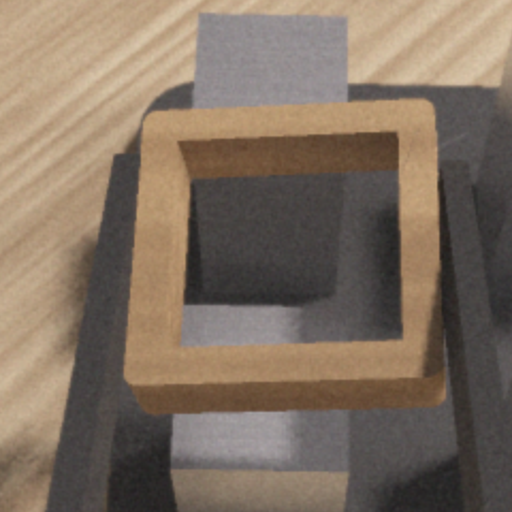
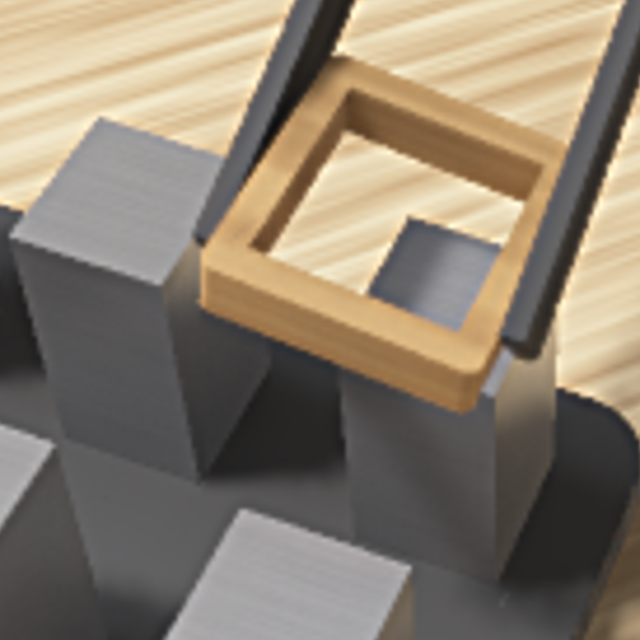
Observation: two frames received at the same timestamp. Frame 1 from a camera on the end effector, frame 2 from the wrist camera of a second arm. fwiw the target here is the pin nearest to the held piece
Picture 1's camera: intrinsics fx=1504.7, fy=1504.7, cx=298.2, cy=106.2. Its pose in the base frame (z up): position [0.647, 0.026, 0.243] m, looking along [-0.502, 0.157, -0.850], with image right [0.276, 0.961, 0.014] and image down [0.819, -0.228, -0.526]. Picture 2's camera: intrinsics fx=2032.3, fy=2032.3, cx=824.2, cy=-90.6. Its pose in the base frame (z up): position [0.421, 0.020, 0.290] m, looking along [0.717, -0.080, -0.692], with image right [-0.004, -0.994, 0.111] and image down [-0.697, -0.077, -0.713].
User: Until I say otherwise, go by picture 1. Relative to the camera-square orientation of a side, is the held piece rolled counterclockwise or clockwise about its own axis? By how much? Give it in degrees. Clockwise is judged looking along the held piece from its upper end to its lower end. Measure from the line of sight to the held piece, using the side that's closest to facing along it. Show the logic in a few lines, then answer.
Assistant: Across its lower end, its midline runs from [149, 276] to [441, 266]
Square to the camera, that would run from [151, 309] to [435, 233]
So it's rolled about 14° clockwise
Answer: clockwise, 14°

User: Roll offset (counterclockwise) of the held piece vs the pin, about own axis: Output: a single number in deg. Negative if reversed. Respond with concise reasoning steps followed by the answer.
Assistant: Across its lower end, its midline runs from [149, 276] to [441, 266]
Matched to the pin, that would run from [149, 276] to [441, 266]
So it's rolled about 0°
Answer: 0

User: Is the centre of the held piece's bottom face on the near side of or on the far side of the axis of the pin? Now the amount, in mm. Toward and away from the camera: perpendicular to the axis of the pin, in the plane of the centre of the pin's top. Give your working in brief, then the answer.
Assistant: Picture 1: lower end at [294, 271], pin at [262, 385]
Picture 2: lower end at [395, 248], pin at [450, 302]
Let g be the gap along the axis, d the offset away from picture 1's camera, and s the offset to the right in picture 1
s ≈ 3.9 mm
In picture 1 it looks 13.4 mm out along the axis: 0.36 g + 0.93 d - 0.03 s = 13.4
In picture 2 it looks 7.0 mm out along the axis: 0.57 g - 0.75 d + 0.34 s = 7.0
Solving: g = 19.3 mm, d = 7.1 mm
Answer: far side, 7.1 mm

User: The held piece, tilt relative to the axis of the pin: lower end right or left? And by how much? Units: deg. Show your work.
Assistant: Lower end at [294, 271]
10 mm back along its center line: [284, 233]
If it were straight, that would be at [295, 233]
The difference has a component of 11.0 px left
At about 8.77 px/mm, that's 11.0 / 8.77 = 1.3 mm
Its upper end leans asin(1.3 / 10) = 7° that way, so its lower end points right
Answer: right, 7°

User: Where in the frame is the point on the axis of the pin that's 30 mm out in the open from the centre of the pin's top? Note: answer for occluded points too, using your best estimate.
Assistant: [260, 286]

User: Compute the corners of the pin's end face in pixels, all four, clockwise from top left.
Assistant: [180, 304], [348, 307], [348, 472], [170, 468]

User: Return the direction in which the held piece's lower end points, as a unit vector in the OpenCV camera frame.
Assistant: [0.11, 0.52, 0.85]

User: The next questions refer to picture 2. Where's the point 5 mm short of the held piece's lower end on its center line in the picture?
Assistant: [399, 225]

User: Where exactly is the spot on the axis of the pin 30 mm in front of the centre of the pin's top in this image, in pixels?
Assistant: [446, 160]

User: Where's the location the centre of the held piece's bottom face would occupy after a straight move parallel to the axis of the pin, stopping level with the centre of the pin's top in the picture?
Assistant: [401, 336]

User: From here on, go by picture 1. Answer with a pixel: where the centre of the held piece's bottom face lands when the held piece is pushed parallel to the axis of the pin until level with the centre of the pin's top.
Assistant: [292, 335]

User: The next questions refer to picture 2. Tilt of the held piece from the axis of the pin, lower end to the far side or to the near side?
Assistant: far side

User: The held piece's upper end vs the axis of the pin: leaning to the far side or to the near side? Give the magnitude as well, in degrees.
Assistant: near side, 3°
